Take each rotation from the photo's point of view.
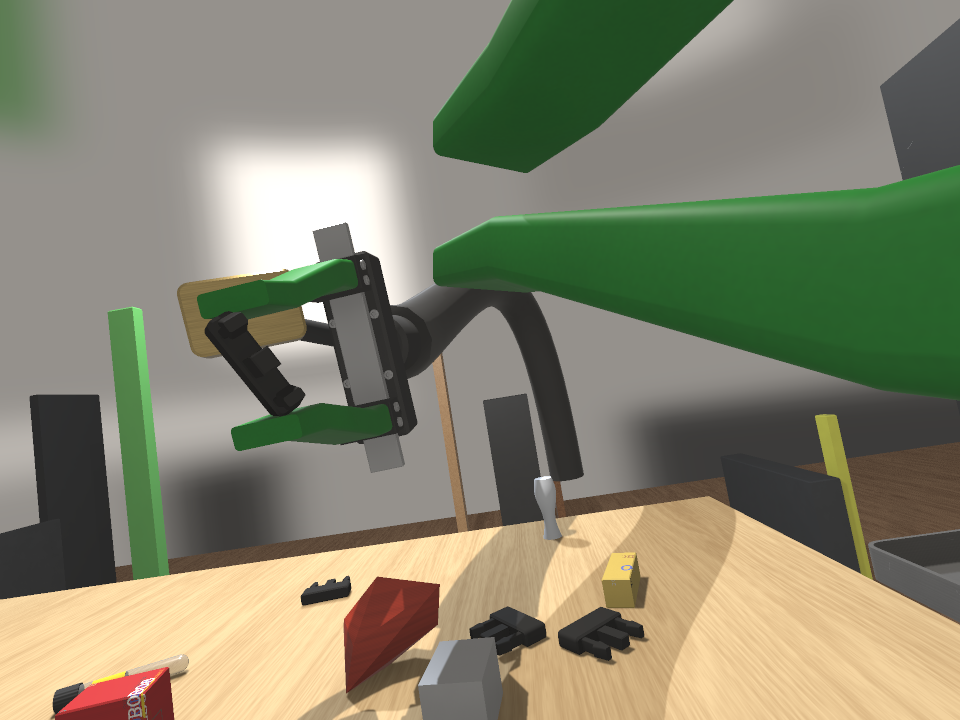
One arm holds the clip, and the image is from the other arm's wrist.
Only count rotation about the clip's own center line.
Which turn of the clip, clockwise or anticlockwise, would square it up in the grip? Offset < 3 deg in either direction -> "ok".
Clockwise

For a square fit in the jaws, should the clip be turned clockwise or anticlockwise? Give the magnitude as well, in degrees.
23 deg clockwise
